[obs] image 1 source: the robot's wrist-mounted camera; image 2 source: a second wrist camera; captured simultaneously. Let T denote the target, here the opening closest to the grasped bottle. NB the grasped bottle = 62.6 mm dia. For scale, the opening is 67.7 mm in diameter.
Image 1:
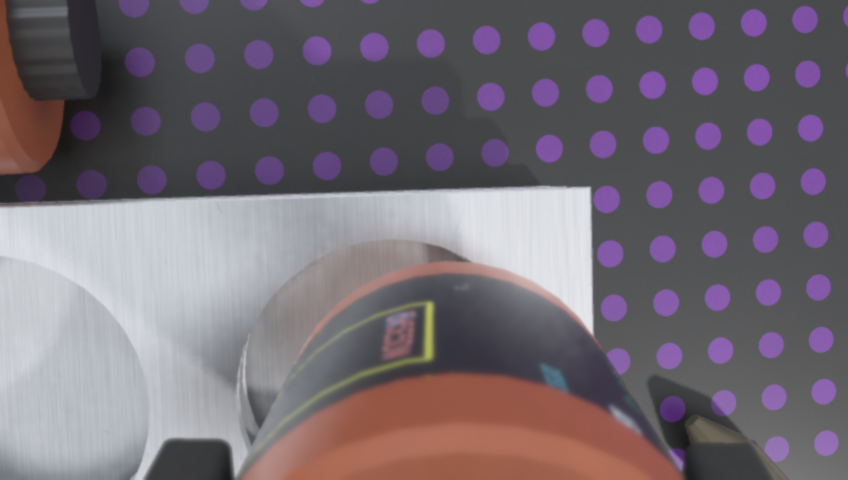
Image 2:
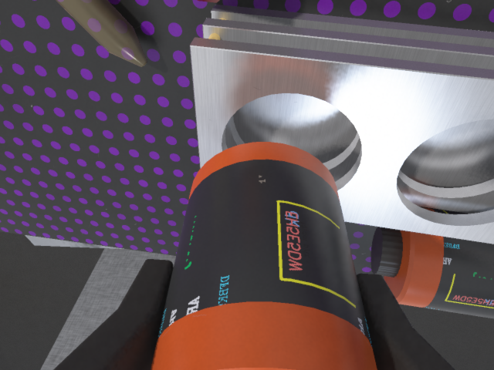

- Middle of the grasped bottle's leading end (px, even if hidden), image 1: (450, 422)
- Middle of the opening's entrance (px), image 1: (392, 392)
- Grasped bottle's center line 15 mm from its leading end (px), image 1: (452, 452)
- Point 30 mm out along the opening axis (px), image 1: (407, 427)
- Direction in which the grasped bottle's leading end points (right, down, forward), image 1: [0.01, -0.16, 0.99]
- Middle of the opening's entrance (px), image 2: (289, 154)
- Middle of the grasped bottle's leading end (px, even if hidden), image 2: (263, 199)
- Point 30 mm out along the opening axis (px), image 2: (282, 199)
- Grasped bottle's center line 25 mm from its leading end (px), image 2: (263, 243)
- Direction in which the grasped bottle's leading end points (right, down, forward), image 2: [0.03, -0.65, 0.76]
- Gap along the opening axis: 30.9 mm
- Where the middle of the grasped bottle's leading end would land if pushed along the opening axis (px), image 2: (272, 153)
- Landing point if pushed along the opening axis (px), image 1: (429, 386)
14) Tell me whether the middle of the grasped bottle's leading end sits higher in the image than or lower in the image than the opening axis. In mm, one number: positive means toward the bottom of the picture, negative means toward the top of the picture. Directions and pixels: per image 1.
-1.0
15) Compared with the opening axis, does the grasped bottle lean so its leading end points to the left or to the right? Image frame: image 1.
Right
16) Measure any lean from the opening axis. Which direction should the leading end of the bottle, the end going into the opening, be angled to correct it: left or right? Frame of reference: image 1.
left
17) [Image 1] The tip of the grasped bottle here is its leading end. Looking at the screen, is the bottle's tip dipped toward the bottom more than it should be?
No
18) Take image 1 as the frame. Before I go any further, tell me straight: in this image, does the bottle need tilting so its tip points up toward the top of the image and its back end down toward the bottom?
No
